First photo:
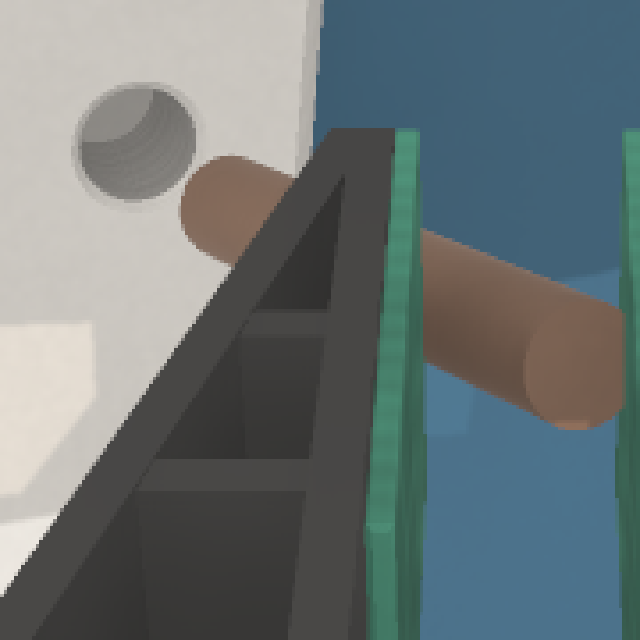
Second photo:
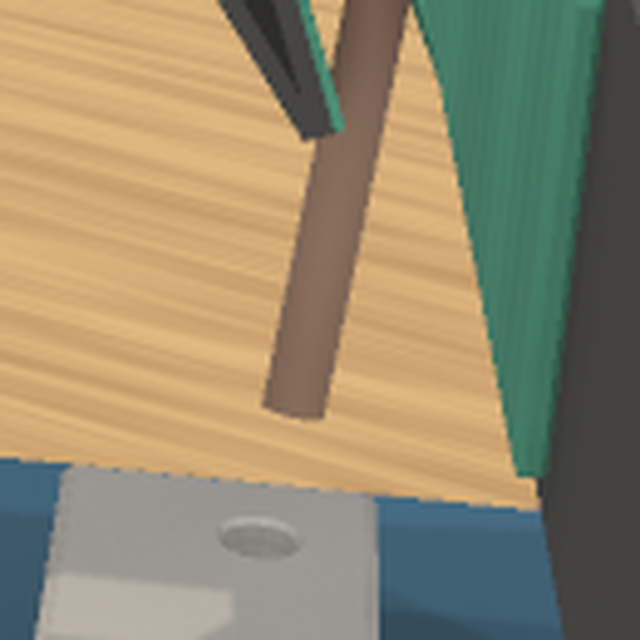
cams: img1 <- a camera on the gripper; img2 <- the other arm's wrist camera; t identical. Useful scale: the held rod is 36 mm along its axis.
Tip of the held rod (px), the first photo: (229, 207)
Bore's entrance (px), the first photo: (140, 147)
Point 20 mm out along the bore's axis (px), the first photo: (241, 289)
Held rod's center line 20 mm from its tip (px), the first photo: (402, 284)
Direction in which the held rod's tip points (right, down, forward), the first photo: [-0.46, -0.22, 0.86]
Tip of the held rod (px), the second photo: (293, 410)
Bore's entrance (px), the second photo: (259, 537)
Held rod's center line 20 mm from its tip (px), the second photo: (342, 169)
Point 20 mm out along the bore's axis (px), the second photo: (280, 309)
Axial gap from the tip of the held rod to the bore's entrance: 11 mm
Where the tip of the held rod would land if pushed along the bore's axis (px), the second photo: (281, 535)
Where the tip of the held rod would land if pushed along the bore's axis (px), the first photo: (173, 133)
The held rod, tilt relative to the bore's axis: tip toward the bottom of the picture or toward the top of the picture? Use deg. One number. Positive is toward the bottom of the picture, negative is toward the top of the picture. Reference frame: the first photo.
+10
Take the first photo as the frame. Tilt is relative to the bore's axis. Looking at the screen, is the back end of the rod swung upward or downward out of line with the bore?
upward
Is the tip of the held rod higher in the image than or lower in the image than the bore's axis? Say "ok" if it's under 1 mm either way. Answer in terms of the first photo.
ok
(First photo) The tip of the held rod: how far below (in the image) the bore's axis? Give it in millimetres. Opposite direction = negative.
-1
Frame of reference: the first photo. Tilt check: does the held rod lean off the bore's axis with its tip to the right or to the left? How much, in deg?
7° left
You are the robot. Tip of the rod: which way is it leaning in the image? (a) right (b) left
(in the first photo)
b
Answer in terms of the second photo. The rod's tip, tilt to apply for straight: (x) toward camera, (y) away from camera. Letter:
y
